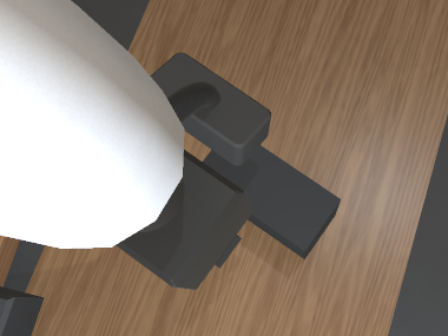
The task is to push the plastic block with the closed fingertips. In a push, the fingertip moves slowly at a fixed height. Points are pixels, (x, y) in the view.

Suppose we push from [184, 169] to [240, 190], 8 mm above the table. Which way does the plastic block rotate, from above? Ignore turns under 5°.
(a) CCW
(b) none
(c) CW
b
